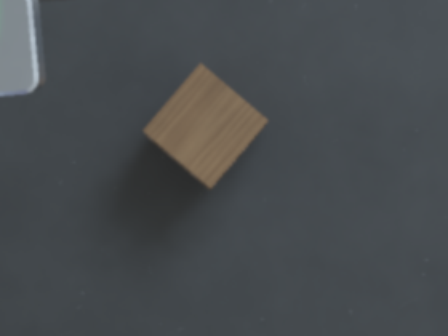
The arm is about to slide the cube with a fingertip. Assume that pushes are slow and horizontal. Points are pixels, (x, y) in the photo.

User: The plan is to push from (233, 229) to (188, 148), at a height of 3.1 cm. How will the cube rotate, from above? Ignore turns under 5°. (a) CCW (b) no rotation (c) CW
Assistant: c
